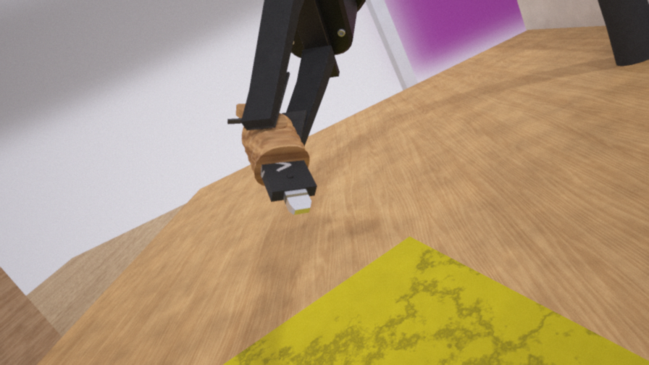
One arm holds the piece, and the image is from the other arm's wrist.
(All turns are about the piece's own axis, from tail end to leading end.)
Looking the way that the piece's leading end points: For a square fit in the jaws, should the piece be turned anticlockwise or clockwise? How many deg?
clockwise, 29.2°
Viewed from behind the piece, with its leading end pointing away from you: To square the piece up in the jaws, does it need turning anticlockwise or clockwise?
clockwise
